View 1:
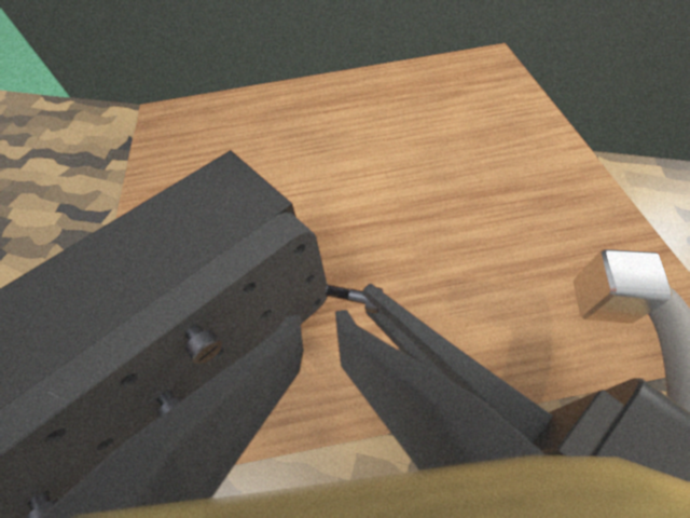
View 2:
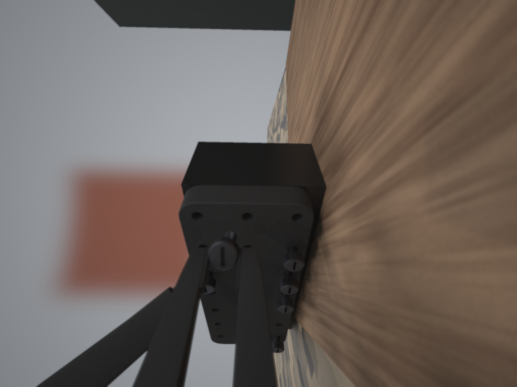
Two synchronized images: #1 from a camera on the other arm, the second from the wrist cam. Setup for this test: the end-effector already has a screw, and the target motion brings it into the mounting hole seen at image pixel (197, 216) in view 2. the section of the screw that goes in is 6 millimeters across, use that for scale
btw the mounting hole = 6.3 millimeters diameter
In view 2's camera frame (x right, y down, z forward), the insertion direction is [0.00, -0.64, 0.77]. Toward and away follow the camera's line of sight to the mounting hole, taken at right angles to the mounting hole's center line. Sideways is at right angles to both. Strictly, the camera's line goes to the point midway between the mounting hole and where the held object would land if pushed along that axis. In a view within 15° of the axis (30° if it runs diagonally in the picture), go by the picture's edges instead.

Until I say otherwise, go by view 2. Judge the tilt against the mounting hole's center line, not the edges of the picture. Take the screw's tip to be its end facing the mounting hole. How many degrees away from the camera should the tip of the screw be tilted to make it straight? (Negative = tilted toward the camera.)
-31.7°

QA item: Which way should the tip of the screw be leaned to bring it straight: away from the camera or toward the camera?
The tip should be leaned 31.7° toward the camera.

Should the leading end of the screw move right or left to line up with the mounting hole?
left

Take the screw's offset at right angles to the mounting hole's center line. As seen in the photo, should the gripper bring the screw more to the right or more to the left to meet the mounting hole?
It should bring it more to the left.

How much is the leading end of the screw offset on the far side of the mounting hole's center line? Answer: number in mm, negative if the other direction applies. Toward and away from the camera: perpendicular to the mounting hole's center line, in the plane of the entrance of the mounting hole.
-4.6

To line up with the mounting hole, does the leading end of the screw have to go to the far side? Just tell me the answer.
yes

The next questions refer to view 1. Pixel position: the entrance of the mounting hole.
[299, 249]

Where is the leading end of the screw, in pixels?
[327, 290]

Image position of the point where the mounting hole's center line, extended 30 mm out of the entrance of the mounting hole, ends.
[348, 295]

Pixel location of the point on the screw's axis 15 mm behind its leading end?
[359, 296]

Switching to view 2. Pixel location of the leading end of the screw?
[230, 236]

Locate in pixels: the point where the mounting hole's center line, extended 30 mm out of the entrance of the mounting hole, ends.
[183, 266]

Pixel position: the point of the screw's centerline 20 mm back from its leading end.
[224, 252]

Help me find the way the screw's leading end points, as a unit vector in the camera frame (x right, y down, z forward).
[0.01, -0.12, 0.99]

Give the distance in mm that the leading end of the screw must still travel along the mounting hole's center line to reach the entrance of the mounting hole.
13.8 mm

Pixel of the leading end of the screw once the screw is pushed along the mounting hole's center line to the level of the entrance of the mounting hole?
[233, 216]

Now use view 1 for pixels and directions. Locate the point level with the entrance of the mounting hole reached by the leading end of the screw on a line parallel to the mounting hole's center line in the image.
[307, 271]

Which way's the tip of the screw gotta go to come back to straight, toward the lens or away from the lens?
Away

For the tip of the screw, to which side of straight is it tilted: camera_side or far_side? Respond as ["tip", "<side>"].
["tip", "camera_side"]
